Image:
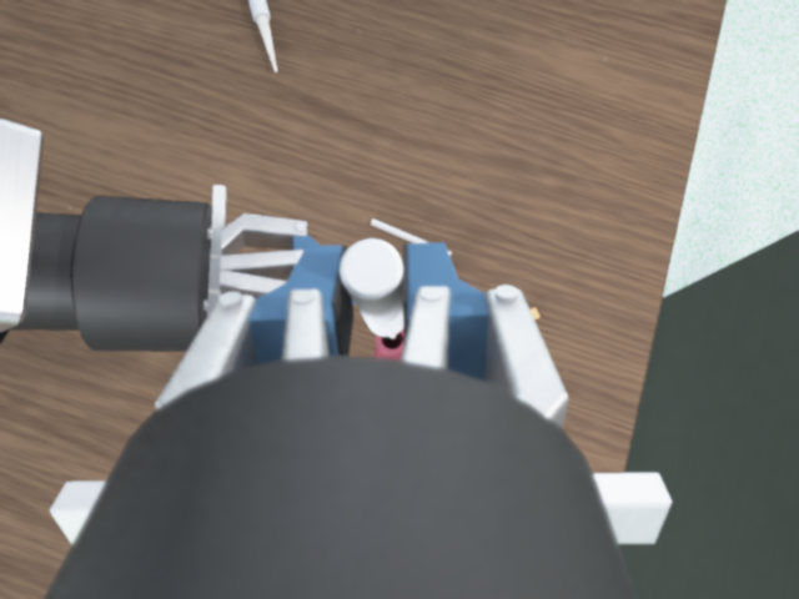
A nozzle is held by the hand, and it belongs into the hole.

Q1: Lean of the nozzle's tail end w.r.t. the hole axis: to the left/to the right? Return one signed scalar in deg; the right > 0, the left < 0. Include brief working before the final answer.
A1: Tip at (393, 336)
50 mm back along its center line: (386, 317)
If it were straight, that would be at (394, 310)
The difference has a component of 7.3 px to the left
At about 2.93 px/mm, that's 7.3 / 2.93 = 2.5 mm
Its tail end leans asin(2.5 / 50) = 3° that way, so its tip points to the right
Answer: -3
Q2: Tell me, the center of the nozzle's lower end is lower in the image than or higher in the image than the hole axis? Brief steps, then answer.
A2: Tip at (393, 336), hole at (392, 338)
Gap along the axis ≈ 20.4 mm
Pushed straight in, it lands at (392, 344)
Its miss has a component of 5.4 px toward the bottom of the picture
Scale that way ≈ 2.11 px/mm
Offset = 5.4 / 2.11 = 2.6 mm
Answer: lower
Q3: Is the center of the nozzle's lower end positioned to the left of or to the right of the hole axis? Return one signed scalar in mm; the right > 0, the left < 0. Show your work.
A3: Tip at (393, 336), hole at (392, 338)
Gap along the axis ≈ 20.4 mm
Pushed straight in, it lands at (392, 344)
Its miss has a component of 0.5 px to the right
Scale that way ≈ 2.14 px/mm
Offset = 0.5 / 2.14 = 0.2 mm
Answer: 0.2
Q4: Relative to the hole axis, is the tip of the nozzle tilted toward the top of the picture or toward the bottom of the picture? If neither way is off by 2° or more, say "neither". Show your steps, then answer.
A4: Tip at (393, 336)
50 mm back along its center line: (386, 317)
If it were straight, that would be at (394, 310)
The difference has a component of 7.1 px toward the bottom of the picture
At about 2.86 px/mm, that's 7.1 / 2.86 = 2.5 mm
Its tail end leans asin(2.5 / 50) = 3° that way, so its tip points toward the top of the picture
Answer: up
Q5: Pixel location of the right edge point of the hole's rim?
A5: (403, 338)
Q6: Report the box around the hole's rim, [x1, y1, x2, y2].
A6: [381, 327, 403, 349]
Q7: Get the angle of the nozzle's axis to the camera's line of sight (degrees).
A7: 8°
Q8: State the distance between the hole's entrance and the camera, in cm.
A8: 25.6 cm
